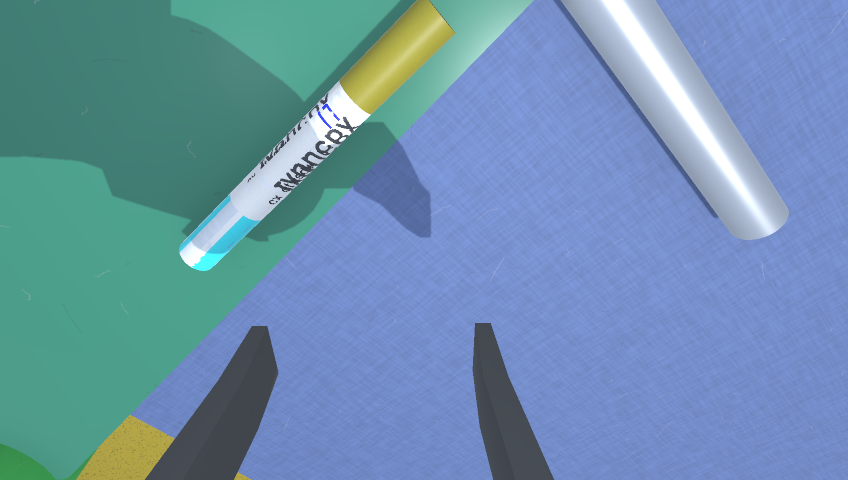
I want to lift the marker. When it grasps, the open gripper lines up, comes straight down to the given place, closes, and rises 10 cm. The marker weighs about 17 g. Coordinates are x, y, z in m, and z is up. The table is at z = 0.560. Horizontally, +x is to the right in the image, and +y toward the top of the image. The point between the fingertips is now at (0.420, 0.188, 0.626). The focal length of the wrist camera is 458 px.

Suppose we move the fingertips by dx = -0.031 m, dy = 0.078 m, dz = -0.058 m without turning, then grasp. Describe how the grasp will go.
A finger hits the marker on the way in.
